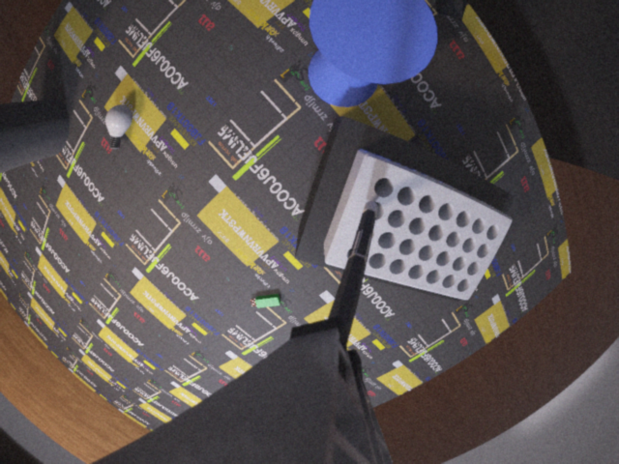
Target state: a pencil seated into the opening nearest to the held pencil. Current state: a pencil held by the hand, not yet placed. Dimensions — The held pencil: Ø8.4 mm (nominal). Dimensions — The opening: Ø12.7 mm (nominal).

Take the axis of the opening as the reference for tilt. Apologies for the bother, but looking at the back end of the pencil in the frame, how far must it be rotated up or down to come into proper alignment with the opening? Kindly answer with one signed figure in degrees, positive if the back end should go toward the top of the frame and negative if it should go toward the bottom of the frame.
+7°
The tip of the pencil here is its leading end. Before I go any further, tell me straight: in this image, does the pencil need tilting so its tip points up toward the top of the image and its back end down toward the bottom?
No
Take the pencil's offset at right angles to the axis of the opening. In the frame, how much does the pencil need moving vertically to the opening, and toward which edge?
4 mm, toward the bottom edge
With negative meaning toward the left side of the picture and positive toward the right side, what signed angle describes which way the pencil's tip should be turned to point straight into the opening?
-17°
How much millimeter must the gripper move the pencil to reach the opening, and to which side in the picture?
3 mm to the right
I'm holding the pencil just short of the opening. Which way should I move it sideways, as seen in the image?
Right.
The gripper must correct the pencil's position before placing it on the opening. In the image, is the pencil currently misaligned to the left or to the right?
To the left
